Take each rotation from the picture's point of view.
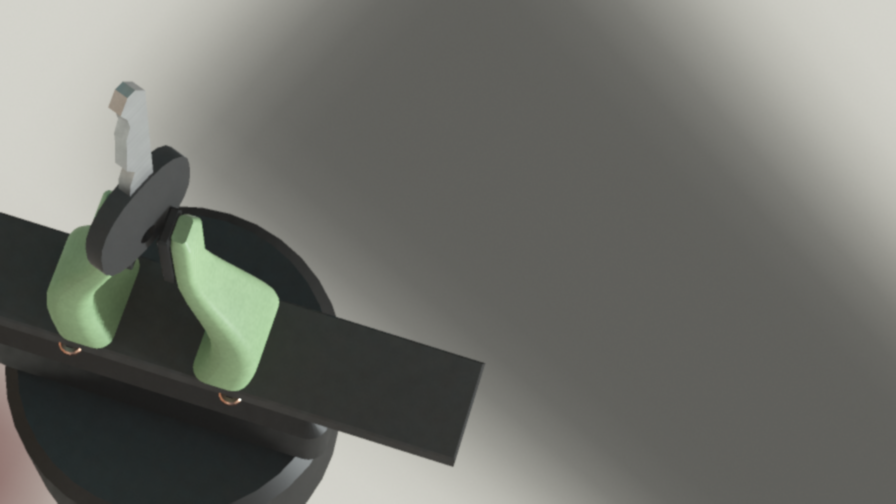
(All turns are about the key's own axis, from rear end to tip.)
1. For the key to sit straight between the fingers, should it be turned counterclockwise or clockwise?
Counterclockwise
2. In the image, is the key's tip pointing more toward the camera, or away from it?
Toward
